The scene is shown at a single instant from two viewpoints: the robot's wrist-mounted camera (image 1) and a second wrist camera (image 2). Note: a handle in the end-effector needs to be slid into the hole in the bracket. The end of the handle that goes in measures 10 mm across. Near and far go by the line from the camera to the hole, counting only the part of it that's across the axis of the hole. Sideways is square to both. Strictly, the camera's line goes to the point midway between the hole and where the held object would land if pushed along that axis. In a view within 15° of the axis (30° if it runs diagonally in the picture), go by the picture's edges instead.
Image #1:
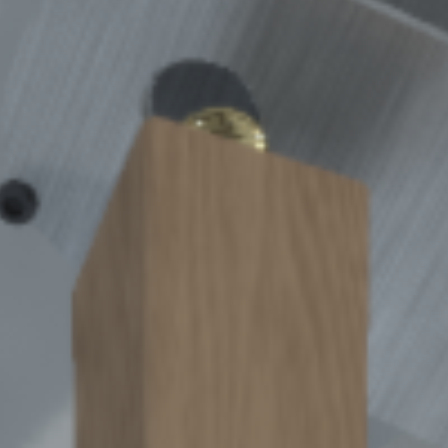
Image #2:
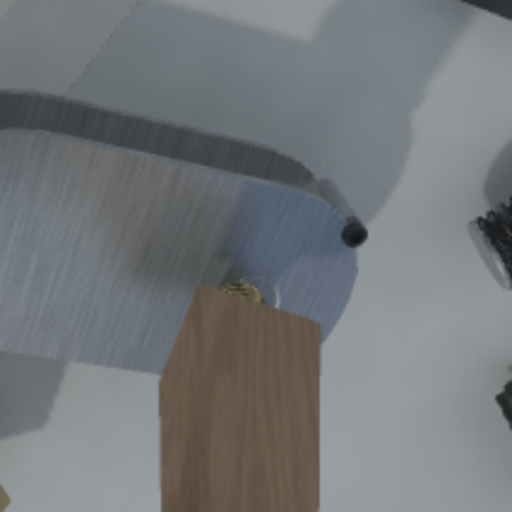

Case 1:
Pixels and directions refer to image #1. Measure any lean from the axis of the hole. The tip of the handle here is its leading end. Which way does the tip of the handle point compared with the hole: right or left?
Left
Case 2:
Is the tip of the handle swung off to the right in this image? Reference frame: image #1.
No.
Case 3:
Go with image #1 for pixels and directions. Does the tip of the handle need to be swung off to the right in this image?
Yes.
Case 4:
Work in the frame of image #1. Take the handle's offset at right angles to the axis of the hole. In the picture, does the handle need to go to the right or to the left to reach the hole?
It needs to go to the left.
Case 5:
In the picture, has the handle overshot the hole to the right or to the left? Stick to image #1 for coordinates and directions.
It has overshot to the right.
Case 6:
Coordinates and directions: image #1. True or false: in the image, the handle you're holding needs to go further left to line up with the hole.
True
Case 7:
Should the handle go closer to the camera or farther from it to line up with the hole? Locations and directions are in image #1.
Closer
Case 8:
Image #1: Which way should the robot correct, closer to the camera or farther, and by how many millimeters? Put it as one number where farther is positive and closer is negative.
-1 mm
